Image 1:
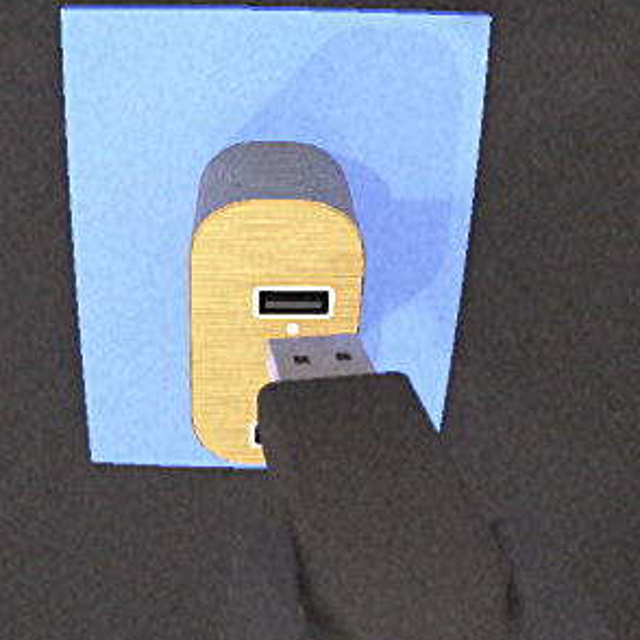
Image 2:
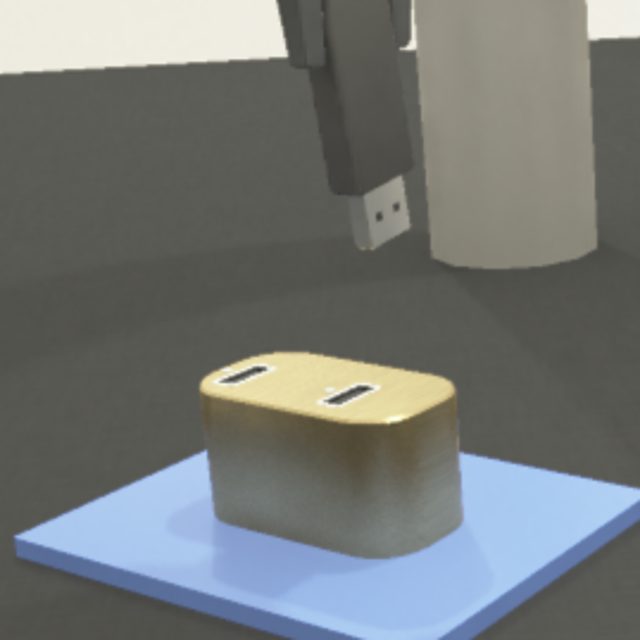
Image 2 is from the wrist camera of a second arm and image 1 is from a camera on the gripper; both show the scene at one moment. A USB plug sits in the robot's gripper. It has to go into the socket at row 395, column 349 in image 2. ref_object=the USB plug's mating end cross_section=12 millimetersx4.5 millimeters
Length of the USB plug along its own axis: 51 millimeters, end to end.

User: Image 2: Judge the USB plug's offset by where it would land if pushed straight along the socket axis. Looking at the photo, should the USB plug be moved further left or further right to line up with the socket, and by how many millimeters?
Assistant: Further left, 9 mm
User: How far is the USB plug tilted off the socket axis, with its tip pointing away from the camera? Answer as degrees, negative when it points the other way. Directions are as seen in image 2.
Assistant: 7
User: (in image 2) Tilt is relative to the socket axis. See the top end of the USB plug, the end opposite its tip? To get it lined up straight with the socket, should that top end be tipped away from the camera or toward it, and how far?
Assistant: Away from the camera, 7 degrees.
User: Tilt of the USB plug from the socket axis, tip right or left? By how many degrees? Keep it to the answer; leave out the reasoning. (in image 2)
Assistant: 5° right
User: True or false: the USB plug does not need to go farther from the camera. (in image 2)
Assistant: False
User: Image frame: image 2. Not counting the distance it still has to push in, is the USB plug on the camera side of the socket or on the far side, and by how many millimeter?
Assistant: On the camera side, 9 mm.
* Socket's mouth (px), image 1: (293, 302)
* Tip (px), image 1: (312, 349)
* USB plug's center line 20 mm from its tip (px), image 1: (348, 442)
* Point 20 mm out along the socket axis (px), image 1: (299, 367)
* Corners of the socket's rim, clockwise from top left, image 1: (258, 289), (330, 290), (328, 314), (257, 314)
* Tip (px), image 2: (383, 237)
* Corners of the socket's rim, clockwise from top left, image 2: (319, 402), (359, 384), (377, 387), (338, 406)
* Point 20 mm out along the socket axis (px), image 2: (340, 302)
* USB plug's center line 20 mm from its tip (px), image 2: (366, 140)
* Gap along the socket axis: 35 mm
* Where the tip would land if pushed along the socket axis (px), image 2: (396, 404)
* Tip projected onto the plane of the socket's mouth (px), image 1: (298, 235)
